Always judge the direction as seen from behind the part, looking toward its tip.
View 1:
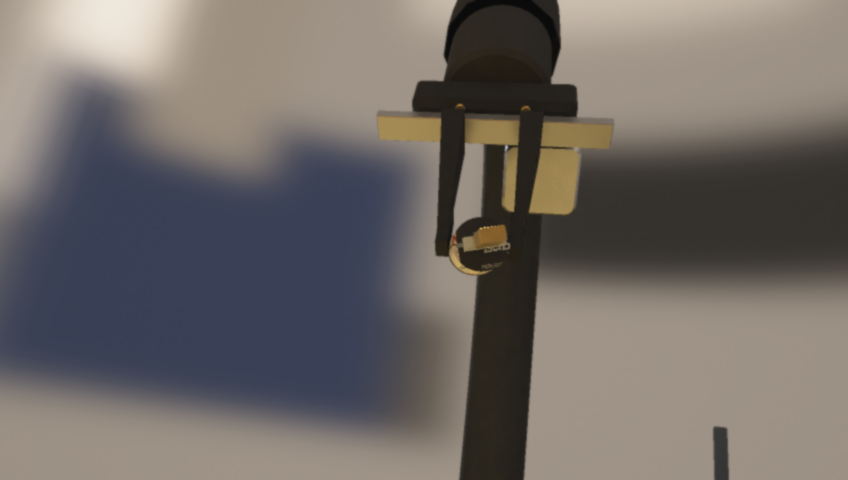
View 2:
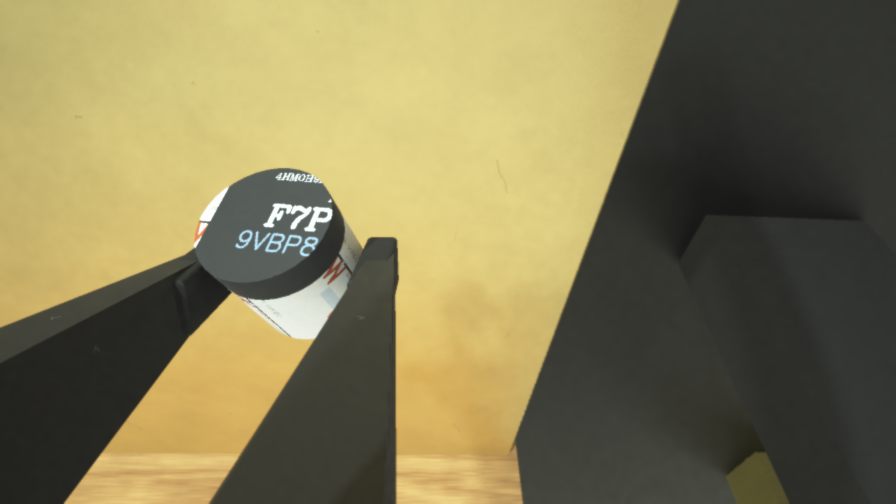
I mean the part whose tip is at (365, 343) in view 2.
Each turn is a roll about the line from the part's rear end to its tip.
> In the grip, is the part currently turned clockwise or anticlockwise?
Clockwise
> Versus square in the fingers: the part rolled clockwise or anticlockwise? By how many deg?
13° clockwise
